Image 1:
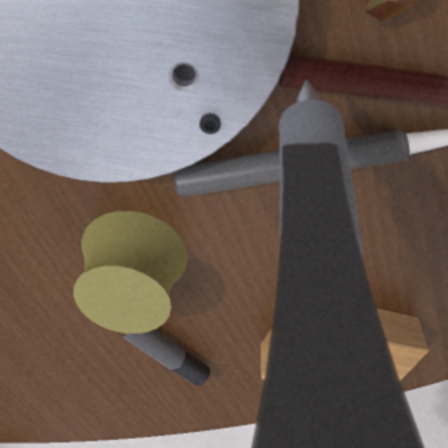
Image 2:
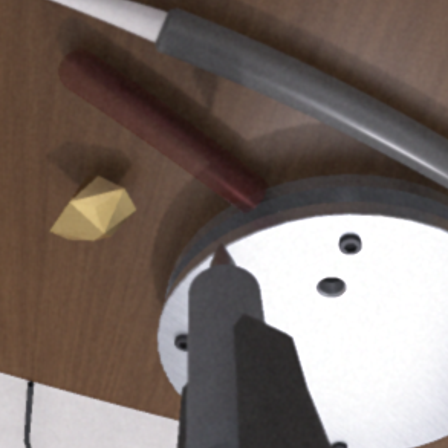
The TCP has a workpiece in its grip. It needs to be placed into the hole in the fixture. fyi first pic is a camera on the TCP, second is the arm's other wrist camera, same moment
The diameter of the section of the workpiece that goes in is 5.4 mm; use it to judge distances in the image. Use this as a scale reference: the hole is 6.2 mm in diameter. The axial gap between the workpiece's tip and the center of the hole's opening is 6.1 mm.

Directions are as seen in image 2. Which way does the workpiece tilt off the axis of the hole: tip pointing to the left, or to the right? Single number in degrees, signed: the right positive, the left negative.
-8
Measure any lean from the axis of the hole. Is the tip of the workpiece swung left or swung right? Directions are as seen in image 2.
It's swung left.
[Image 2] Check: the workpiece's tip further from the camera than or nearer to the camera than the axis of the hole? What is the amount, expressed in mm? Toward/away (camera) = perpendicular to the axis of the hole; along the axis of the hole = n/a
Nearer, 17.3 mm
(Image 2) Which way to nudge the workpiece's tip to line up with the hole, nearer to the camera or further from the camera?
Further
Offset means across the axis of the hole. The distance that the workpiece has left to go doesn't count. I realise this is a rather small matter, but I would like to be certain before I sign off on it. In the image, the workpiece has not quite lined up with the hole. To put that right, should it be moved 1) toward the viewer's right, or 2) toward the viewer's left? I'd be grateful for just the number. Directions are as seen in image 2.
1
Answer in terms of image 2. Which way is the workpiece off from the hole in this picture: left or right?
left
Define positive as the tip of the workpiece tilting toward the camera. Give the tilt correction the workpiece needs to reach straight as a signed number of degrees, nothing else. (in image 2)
8
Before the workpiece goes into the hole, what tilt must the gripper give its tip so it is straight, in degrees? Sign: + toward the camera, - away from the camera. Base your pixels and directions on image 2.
+8°
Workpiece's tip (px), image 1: (306, 81)
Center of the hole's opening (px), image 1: (183, 76)
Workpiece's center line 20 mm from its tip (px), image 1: (311, 134)
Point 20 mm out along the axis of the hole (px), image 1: (173, 110)
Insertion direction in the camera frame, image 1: [0.00, -0.51, 0.86]
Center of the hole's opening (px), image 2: (331, 287)
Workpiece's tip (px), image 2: (221, 244)
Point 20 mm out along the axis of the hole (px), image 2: (332, 354)
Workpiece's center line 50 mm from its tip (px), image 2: (233, 433)
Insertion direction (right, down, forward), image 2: [0.17, -0.76, 0.63]
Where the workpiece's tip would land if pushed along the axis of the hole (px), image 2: (224, 225)
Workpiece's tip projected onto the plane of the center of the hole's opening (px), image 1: (304, 72)
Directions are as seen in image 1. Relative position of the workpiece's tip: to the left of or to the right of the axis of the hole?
Right
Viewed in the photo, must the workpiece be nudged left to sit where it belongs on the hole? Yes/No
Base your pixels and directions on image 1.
Yes
